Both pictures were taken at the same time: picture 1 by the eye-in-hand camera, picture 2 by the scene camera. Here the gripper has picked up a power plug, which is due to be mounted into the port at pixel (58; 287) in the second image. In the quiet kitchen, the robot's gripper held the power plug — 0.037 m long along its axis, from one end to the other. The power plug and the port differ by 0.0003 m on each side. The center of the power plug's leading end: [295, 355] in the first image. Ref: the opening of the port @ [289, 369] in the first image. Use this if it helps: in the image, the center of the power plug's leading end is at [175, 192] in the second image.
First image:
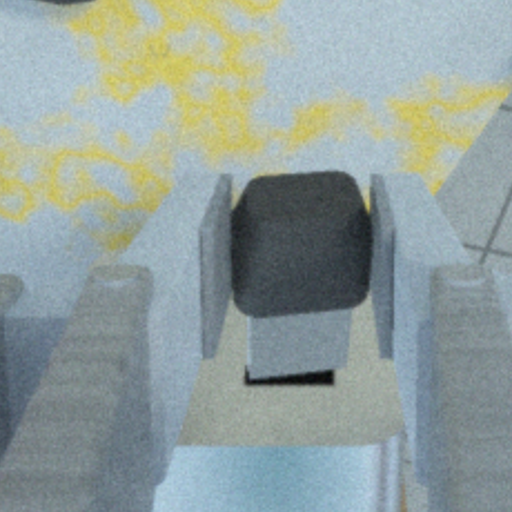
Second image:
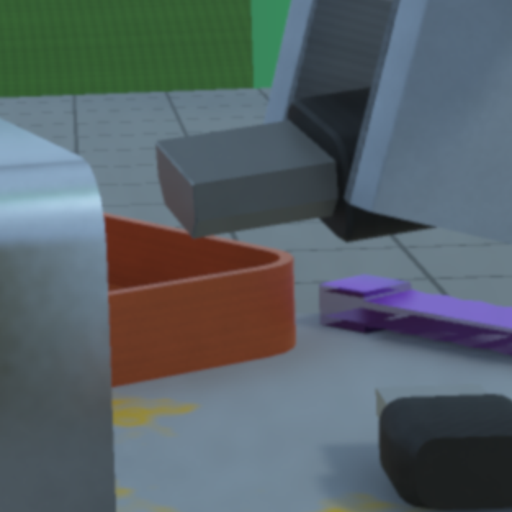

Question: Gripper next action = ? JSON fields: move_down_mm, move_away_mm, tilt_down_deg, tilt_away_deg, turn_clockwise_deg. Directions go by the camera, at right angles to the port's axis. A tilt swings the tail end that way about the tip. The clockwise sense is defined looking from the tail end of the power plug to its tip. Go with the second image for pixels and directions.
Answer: {"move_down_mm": 10.2, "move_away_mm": 3.5, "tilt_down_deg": 5, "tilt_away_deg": 4, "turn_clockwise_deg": 10}
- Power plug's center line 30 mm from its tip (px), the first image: [302, 227]
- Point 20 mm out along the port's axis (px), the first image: [288, 289]
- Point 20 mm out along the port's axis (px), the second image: [217, 274]
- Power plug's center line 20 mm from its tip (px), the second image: [334, 166]
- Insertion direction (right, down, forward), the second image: [-0.98, 0.06, -0.20]
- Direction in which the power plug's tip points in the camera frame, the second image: [-0.98, 0.14, -0.14]
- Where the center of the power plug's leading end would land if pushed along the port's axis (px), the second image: [58, 201]
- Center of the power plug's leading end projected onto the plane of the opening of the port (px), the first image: [296, 414]
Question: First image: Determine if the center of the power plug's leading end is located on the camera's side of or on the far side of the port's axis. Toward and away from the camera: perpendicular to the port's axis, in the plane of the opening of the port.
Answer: Camera's side
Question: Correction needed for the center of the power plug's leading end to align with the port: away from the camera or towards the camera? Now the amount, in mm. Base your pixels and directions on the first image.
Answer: Away, 11 mm
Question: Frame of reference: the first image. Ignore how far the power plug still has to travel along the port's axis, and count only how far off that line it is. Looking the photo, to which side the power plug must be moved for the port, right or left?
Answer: Left
